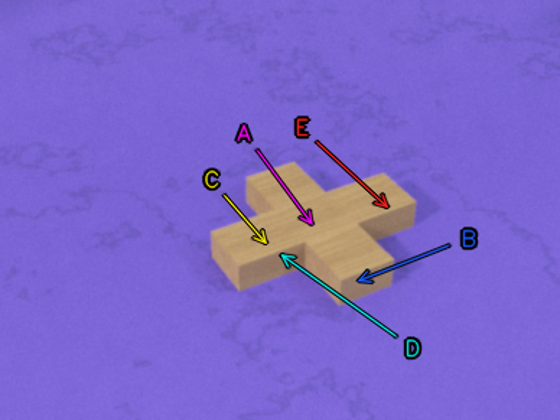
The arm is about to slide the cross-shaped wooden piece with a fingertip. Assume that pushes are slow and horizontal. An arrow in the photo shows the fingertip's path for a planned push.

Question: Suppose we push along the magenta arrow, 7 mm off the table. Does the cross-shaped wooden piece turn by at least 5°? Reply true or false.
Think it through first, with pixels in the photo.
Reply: The push goes from (257, 150) to (311, 223).
In the photo, it goes mostly down.
The center of mass is at (315, 229).
The push's line passes through the center of mass.
Pushing down, through the center of mass, slides it with almost no turn.
Answer: false
